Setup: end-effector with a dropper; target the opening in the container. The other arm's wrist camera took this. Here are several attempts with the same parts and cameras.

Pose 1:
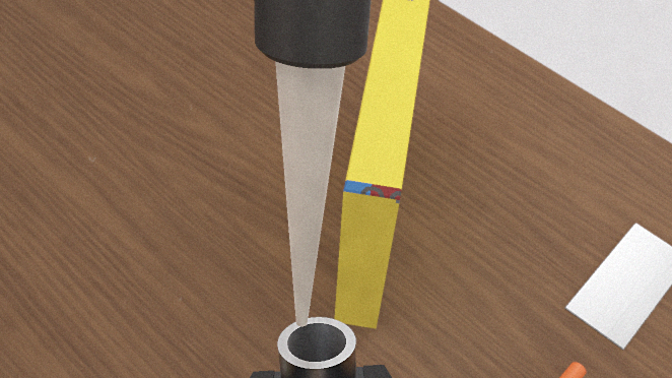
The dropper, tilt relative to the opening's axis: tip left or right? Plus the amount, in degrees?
Left, 5 degrees

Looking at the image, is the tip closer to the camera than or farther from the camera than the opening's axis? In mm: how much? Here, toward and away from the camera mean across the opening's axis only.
Farther, 2.0 mm

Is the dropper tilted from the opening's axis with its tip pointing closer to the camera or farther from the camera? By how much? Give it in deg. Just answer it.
Farther, 1 degree

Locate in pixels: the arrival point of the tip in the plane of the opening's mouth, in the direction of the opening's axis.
(302, 336)

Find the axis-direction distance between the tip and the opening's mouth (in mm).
3.3 mm

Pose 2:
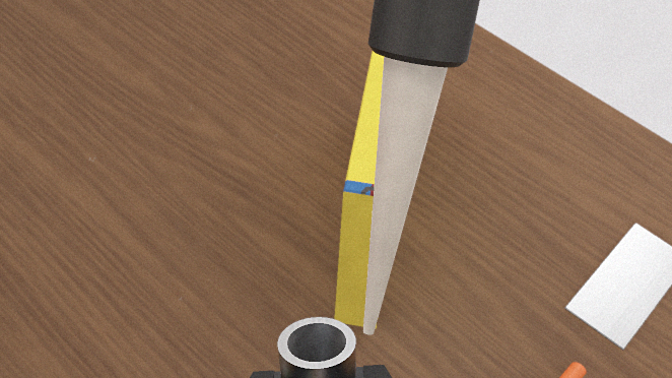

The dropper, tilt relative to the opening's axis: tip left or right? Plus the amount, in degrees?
Left, 9 degrees

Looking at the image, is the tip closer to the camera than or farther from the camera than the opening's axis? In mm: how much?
Farther, 2.1 mm

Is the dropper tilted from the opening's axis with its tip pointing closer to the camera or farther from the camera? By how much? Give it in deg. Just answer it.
Closer, 10 degrees

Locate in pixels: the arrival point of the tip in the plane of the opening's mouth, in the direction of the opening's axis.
(368, 333)

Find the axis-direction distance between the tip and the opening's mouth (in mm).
0.4 mm
